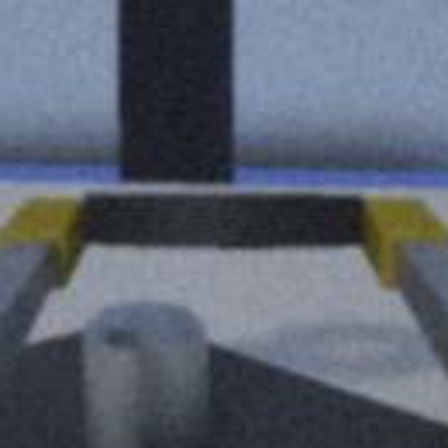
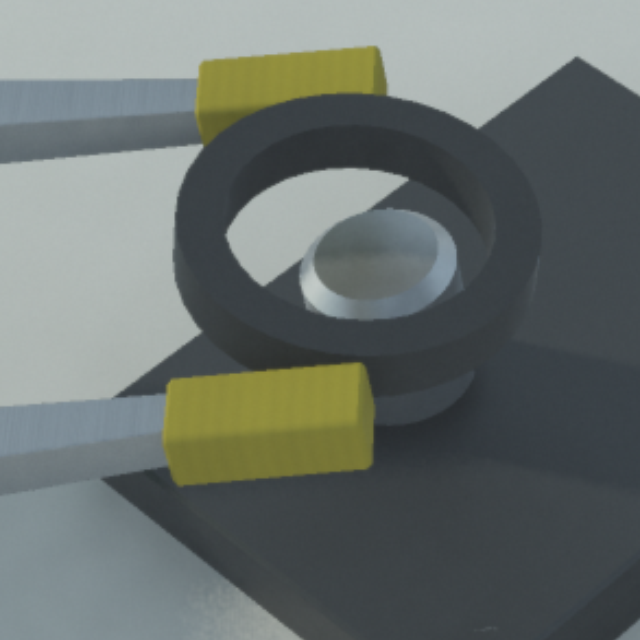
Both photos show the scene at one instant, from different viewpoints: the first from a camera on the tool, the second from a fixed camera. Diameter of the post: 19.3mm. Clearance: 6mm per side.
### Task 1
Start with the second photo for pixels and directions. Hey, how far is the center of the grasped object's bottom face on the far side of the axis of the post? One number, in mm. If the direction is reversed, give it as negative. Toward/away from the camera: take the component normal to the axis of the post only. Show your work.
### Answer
The second photo: bottom at [356, 263], post at [376, 254]
The first photo: bottom at [223, 244], post at [143, 316]
Let g be the gap along the axis, d the offset away from the second photo's camera, and s the offset to the right in the second photo
s ≈ -2.5 mm
In the second photo it looks -0.5 mm out along the axis: 0.7 g + 0.71 d = -0.5
In the first photo it looks 10.5 mm out along the axis: 0.95 g - 0.04 d + 0.31 s = 10.5
Solving: g = 11.4 mm, d = -11.9 mm
Final answer: -11.9

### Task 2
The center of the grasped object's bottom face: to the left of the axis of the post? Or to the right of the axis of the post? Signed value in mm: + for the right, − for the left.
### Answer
-2.5

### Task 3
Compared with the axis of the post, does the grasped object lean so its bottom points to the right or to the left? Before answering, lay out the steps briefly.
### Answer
Bottom at [356, 263]
10 mm back along its center line: [362, 204]
If it were straight, that would be at [343, 204]
The difference has a component of 18.8 px to the right
At about 8.79 px/mm, that's 18.8 / 8.79 = 2.1 mm
Its upper end leans asin(2.1 / 10) = 12° that way, so its bottom points to the left
Final answer: left
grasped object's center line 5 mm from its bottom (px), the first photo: [223, 211]
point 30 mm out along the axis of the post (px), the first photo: [141, 122]
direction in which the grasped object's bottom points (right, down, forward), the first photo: [-0.01, 1.00, -0.07]
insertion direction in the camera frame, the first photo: [0.00, 0.99, 0.15]
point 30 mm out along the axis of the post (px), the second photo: [337, 77]
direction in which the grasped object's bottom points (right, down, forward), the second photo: [-0.19, 0.72, 0.67]
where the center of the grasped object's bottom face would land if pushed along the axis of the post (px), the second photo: [371, 328]
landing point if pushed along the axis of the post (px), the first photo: [223, 316]
